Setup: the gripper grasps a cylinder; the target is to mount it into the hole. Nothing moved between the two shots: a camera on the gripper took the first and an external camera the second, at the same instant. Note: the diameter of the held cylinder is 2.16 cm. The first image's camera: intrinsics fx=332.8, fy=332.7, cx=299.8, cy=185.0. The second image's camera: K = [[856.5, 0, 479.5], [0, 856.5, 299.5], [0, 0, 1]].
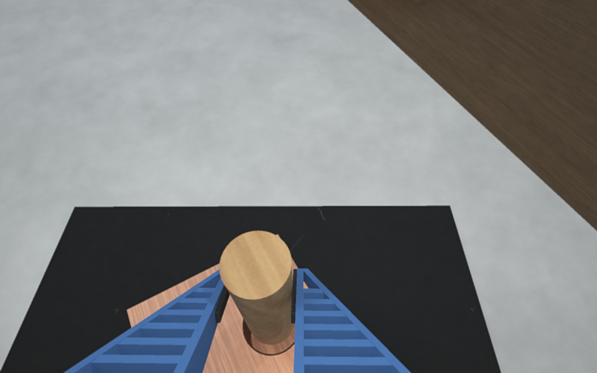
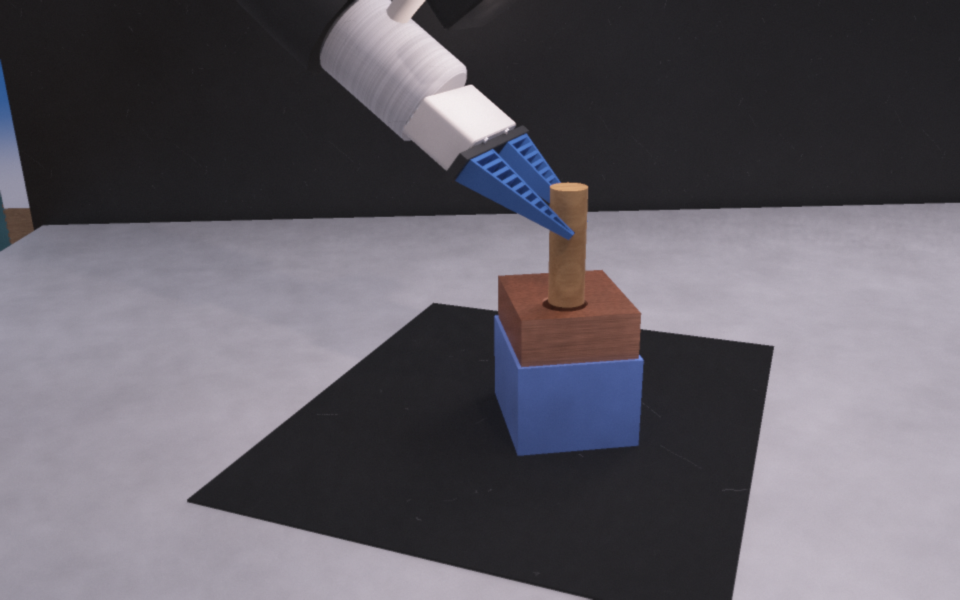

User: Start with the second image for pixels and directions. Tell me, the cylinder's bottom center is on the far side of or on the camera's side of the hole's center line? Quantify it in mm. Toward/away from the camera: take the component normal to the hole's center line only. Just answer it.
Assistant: Camera's side, 0.2 mm
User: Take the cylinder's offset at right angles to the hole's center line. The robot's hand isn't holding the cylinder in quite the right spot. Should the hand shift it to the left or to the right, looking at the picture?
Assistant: It should shift it to the left.
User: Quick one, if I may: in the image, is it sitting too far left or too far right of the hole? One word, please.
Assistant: right
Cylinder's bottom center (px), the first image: (271, 319)
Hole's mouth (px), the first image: (272, 322)
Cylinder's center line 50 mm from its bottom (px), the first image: (261, 284)
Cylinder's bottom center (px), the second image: (566, 301)
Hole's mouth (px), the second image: (564, 303)
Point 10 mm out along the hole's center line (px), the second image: (564, 287)
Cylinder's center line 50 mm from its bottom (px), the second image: (568, 219)
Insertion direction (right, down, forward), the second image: [0.01, 0.94, 0.34]
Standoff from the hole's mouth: 1.5 mm
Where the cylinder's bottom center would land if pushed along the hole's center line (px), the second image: (566, 303)
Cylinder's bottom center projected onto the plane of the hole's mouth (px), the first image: (272, 320)
